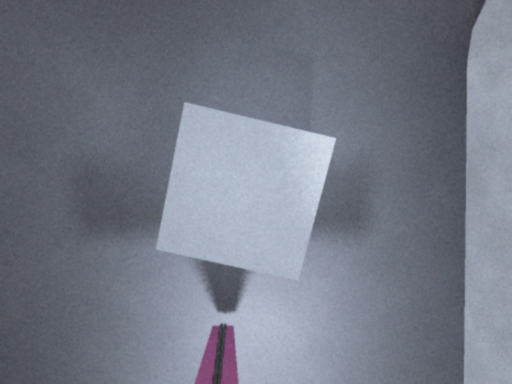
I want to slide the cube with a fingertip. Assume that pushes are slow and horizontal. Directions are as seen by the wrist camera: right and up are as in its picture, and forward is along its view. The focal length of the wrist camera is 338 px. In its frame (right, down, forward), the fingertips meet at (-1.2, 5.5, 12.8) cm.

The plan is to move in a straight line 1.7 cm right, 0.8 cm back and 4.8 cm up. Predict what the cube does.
It slides, and turns counterclockwise by about 25° (seen from above).
